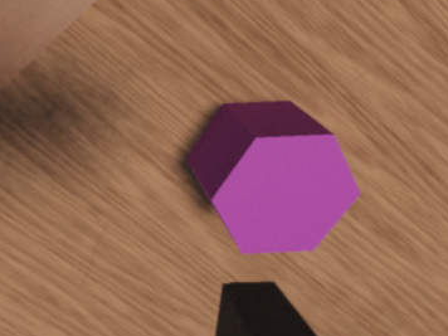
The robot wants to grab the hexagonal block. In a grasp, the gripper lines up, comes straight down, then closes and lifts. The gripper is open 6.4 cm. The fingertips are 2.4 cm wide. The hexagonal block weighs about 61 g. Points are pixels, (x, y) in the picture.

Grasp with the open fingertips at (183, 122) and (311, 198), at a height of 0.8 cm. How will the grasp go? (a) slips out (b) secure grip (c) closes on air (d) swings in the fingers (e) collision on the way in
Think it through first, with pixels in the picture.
Way in: clear.
The fingers overlap it by 3.0 cm from their tips.
Width at the pads: 4.4 cm
Once gripped, the pads press on it head-on.
Weight: about 61 g
Center of mass: (266, 174), 0.1 cm horizontally from the middle of where it's gripped
The pads can hold that.
Answer: b
